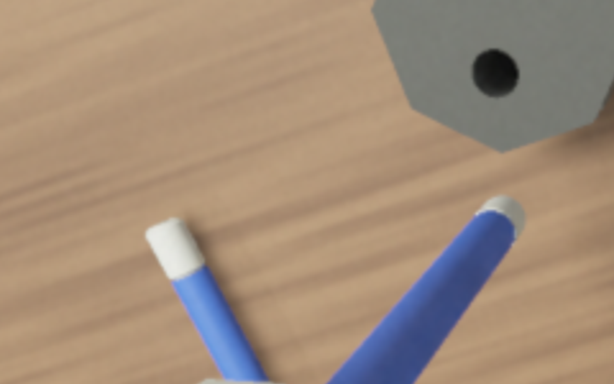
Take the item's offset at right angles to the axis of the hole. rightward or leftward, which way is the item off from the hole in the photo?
rightward
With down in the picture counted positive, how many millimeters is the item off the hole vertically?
25 mm
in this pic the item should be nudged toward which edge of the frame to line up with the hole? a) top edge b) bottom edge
a
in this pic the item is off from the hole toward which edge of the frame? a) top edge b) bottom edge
b
